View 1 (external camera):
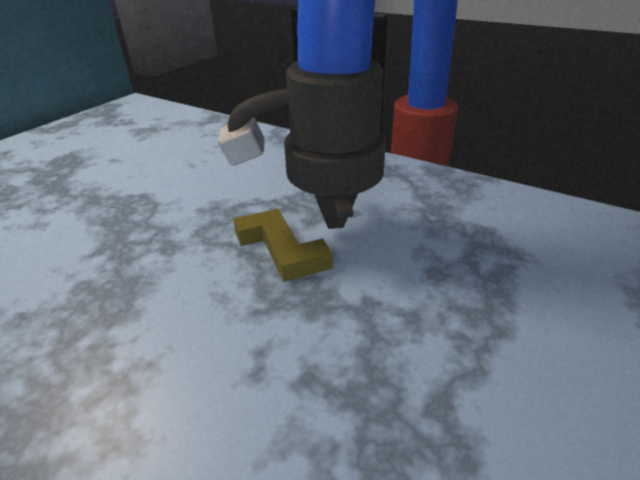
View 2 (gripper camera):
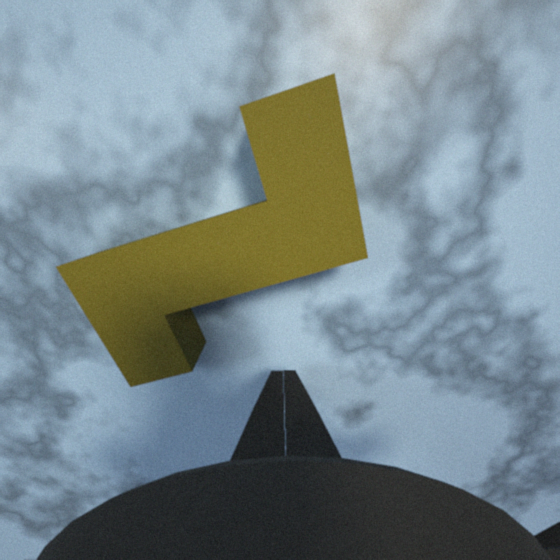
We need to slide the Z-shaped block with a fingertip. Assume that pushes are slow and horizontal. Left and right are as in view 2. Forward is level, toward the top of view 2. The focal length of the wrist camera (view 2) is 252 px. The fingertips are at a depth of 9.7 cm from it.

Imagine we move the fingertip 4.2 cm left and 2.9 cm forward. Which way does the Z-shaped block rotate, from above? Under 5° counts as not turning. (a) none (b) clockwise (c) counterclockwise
b

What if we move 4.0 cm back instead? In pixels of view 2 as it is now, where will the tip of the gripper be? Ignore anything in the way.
(283, 458)

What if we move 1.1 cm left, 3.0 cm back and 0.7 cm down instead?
(259, 426)
